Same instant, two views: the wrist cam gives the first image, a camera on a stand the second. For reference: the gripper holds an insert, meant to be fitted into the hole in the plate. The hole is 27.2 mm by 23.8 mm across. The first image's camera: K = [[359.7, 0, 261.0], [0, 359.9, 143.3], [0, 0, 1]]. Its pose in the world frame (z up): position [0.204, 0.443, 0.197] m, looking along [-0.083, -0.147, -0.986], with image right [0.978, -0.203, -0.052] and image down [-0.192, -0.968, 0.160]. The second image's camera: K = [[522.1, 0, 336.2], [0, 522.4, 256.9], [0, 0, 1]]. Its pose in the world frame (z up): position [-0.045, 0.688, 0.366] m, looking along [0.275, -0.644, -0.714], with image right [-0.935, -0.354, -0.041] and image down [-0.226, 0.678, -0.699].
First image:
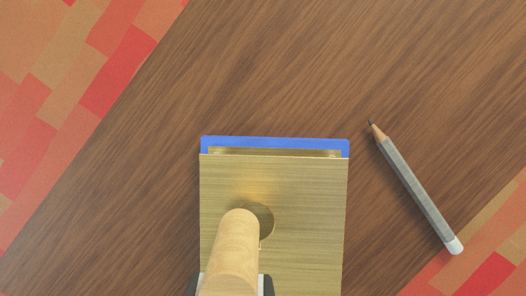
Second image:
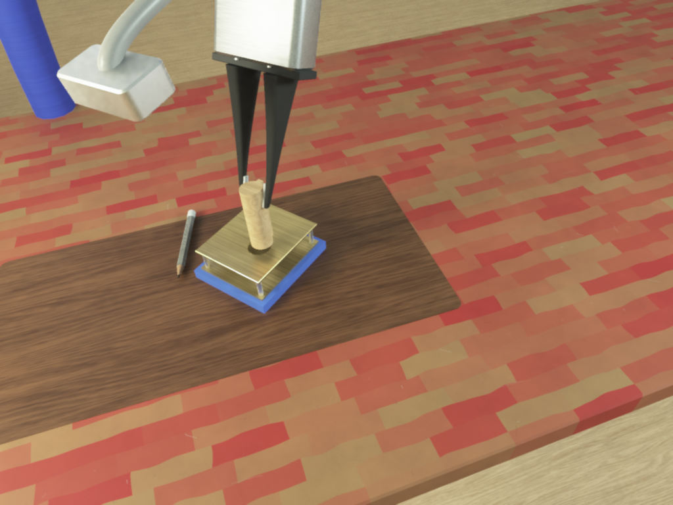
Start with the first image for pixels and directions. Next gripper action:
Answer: Swing the insert's rear end 3° to the left, pivoting on its tip. Shift the insert 6.7 mm to the right. Then slide it straight in.
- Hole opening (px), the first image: (253, 223)
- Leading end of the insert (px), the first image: (239, 227)
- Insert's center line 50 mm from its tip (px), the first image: (231, 278)
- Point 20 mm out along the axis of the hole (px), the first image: (250, 237)
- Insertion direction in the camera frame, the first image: [0.05, -0.16, 0.99]
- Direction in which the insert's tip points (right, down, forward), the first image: [0.01, -0.19, 0.98]
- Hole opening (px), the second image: (259, 246)
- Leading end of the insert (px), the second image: (262, 242)
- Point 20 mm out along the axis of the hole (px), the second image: (256, 231)
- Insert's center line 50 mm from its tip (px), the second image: (253, 201)
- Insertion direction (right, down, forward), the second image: [0.04, 0.70, 0.71]
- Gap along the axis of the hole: 9.8 mm
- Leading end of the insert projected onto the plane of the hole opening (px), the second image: (263, 249)
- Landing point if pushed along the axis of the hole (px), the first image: (241, 220)
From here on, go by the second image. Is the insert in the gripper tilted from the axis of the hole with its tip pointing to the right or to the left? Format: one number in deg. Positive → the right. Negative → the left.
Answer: 1
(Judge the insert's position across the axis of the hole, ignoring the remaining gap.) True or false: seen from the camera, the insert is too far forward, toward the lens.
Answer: True
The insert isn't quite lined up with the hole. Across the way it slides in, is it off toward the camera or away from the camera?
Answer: toward
